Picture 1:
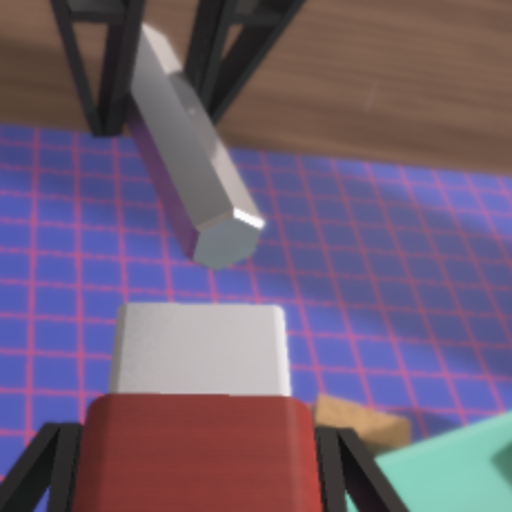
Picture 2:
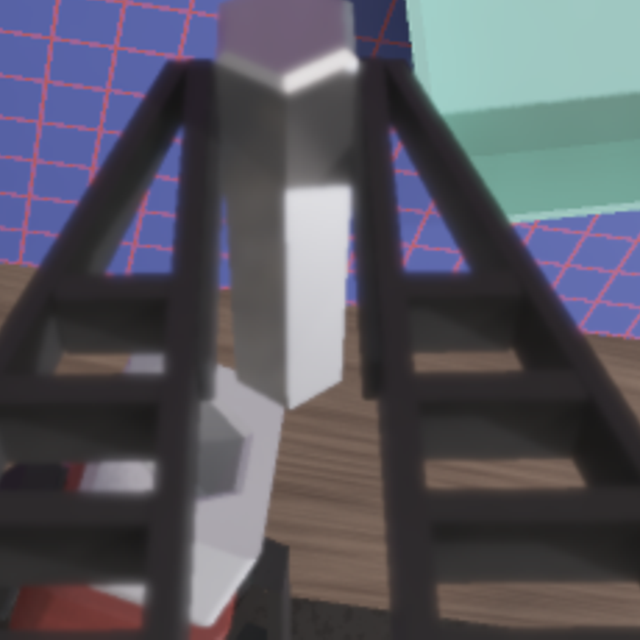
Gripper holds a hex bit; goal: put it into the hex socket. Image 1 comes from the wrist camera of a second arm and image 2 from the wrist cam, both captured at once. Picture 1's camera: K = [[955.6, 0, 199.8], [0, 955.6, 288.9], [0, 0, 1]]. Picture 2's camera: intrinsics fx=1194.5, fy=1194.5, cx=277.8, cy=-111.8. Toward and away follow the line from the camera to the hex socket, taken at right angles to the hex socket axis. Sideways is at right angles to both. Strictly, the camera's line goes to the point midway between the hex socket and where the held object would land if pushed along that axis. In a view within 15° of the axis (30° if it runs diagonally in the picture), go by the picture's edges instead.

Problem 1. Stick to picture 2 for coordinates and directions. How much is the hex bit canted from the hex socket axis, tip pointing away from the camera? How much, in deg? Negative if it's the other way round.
14
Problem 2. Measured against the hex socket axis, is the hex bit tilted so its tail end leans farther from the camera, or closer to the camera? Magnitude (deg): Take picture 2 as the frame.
14° closer
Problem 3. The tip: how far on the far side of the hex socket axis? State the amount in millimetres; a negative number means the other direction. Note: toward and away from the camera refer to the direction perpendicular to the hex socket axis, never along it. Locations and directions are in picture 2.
-0.8
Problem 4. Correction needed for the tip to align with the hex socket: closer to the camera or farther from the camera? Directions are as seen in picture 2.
Farther
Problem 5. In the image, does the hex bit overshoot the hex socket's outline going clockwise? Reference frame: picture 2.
No.
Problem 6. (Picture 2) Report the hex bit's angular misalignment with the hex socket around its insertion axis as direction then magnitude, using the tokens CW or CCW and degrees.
CCW 10
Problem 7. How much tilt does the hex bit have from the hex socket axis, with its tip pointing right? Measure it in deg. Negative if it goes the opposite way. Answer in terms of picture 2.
16
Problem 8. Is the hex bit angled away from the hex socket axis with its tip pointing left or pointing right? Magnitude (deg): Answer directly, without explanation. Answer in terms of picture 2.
16° right
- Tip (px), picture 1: (226, 244)
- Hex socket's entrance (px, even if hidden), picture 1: (199, 370)
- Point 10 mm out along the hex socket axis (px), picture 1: (200, 300)
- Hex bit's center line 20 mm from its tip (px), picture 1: (170, 129)
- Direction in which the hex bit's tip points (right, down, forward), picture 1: [0.31, 0.71, -0.63]
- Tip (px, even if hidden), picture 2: (288, 356)
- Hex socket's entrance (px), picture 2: (194, 442)
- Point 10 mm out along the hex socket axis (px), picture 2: (231, 378)
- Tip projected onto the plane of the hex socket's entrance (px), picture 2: (219, 470)
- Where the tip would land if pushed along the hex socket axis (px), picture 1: (228, 357)
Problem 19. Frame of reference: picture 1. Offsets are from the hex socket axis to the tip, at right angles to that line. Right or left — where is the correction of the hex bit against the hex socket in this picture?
Left
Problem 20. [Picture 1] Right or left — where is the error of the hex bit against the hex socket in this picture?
Right
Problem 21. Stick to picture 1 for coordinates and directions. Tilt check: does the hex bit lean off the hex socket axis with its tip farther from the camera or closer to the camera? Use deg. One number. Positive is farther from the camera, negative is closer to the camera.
9
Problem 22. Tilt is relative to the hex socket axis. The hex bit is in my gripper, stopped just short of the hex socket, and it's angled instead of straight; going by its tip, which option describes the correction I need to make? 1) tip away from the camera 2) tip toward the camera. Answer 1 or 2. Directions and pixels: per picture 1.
2
